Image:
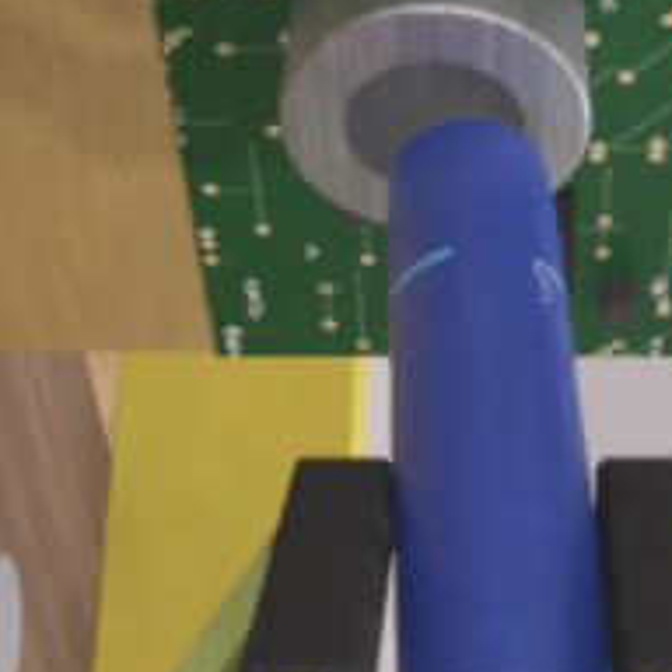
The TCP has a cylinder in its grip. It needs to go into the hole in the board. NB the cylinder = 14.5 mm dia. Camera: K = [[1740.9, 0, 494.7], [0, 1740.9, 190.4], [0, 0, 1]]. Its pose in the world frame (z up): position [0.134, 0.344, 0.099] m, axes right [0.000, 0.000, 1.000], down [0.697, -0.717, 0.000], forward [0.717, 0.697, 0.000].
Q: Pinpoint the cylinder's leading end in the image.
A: (468,184)
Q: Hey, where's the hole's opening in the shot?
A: (434,128)
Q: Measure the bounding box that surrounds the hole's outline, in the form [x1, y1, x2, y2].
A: [344, 60, 524, 190]
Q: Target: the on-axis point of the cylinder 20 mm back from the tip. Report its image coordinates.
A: (480,344)
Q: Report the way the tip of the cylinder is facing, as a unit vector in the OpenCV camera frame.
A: [-0.06, -0.64, 0.77]
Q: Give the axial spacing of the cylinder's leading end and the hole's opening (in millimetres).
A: 3
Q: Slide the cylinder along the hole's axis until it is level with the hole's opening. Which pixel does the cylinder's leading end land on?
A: (468,162)
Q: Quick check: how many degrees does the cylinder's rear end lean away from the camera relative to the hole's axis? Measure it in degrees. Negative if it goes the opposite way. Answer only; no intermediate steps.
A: -6
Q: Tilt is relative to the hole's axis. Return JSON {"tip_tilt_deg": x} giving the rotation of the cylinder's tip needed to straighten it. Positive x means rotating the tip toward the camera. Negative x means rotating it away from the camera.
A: {"tip_tilt_deg": 6}
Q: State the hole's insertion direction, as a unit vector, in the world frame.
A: [0.00, 1.00, 0.00]
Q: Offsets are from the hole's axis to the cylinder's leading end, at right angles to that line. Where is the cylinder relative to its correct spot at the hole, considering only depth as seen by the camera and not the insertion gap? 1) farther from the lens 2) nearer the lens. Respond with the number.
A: 1
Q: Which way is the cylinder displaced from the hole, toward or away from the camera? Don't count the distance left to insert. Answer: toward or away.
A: away
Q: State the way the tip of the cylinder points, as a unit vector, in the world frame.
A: [0.10, 0.99, -0.06]
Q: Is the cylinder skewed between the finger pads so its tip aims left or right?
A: Left
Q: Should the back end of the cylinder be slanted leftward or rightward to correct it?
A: It should be slanted leftward.
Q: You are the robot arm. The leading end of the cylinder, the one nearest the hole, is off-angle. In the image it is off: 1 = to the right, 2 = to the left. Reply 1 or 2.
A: 2
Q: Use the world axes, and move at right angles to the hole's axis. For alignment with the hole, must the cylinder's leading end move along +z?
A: No
